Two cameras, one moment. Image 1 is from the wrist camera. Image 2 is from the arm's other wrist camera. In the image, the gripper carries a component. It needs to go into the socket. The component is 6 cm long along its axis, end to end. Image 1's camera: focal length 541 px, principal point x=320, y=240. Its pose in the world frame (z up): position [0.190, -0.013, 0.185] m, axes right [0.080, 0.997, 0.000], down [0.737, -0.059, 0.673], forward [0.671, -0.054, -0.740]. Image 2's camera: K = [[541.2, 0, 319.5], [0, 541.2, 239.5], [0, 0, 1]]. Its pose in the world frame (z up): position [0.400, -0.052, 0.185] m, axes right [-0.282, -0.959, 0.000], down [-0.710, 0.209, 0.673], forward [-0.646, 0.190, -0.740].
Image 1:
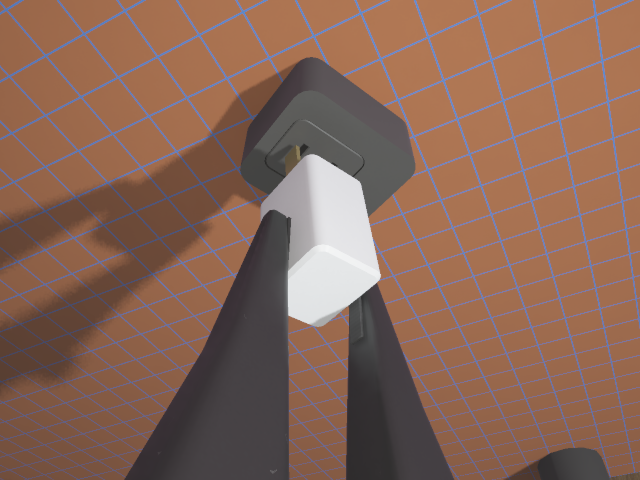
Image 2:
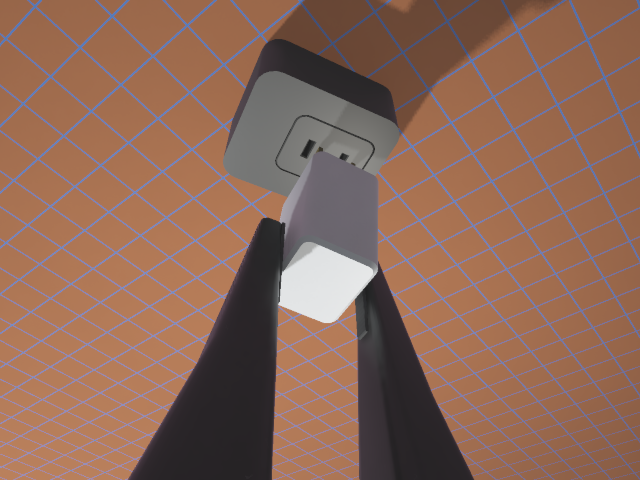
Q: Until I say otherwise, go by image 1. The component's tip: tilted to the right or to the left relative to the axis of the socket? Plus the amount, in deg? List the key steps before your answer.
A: Tip at x=306, y=160
50 mm back along its center line: x=317, y=264
If it were straight, that would be at x=303, y=261
The difference has a component of 14.3 px to the right
At about 3.55 px/mm, that's 14.3 / 3.55 = 4.0 mm
Its rear end leans asin(4.0 / 50) = 5° that way, so its tip points to the left
Answer: Left, 5°
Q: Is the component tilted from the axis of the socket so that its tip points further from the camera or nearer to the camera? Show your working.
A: If it were straight, the component would be seen about 34° from end-on
It's seen about 36° from end-on
Its rear end leans 36 - 34 = 2° further from the camera, so its tip points nearer to the camera
Answer: Nearer
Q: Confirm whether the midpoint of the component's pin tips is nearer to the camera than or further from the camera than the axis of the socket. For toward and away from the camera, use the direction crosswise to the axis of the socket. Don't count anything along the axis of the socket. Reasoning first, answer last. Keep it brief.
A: Image 1: tip at x=306, y=160, socket at x=314, y=162
Image 2: tip at x=333, y=161, socket at x=324, y=155
Let g be the gap along the axis, d the offset away from image 1's camera, and s the offset to the right in image 1
s ≈ -2.8 mm
In image 1 it looks -0.5 mm out along the axis: 0.56 g + 0.83 d + 0.01 s = -0.5
In image 2 it looks 1.9 mm out along the axis: 0.55 g - 0.82 d + 0.13 s = 1.9
Solving: g = 1.6 mm, d = -1.7 mm
Answer: Nearer
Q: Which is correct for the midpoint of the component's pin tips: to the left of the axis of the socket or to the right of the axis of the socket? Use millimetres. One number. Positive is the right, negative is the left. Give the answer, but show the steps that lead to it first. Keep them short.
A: Tip at x=306, y=160, socket at x=314, y=162
Gap along the axis ≈ 1.6 mm
Pushed straight in, it lands at x=306, y=157
Its miss has a component of 8.0 px to the left
Scale that way ≈ 2.84 px/mm
Offset = 8.0 / 2.84 = 2.8 mm
Answer: -2.8
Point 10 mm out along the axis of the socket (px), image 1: x=314, y=178
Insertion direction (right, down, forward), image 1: [0.00, -0.67, 0.74]
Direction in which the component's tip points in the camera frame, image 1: [-0.08, -0.69, 0.72]
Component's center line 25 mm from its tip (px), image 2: x=328, y=205
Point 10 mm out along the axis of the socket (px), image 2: x=324, y=172
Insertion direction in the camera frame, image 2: [0.00, -0.67, 0.74]
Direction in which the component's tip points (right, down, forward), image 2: [0.08, -0.66, 0.75]
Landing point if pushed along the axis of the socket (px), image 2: x=333, y=158
